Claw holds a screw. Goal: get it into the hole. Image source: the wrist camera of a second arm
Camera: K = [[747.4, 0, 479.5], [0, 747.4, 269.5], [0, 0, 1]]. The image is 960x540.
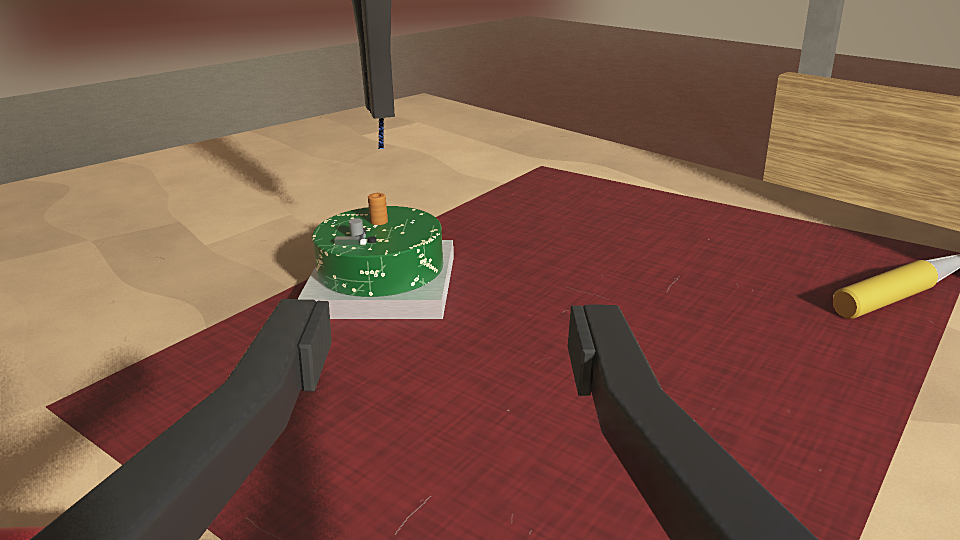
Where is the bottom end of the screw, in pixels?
(381, 148)
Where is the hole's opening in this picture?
(376, 195)
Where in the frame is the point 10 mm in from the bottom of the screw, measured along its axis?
(381, 125)
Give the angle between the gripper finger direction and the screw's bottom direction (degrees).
15
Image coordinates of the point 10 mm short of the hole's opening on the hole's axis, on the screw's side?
(374, 174)
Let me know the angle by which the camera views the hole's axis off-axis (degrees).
70
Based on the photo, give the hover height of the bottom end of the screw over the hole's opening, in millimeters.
21.4
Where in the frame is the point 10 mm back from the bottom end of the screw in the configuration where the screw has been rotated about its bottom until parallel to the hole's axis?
(379, 126)
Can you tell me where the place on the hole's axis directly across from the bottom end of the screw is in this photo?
(372, 149)
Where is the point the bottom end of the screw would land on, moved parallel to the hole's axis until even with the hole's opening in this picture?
(385, 194)
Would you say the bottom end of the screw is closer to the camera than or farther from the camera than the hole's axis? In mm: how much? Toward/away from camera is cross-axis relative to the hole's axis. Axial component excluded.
0.5 mm farther
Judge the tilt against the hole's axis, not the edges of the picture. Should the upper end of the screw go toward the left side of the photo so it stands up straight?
Yes
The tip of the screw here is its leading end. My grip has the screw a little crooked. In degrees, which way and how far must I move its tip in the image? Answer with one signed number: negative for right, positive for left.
-6°
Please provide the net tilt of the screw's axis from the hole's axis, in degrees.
15
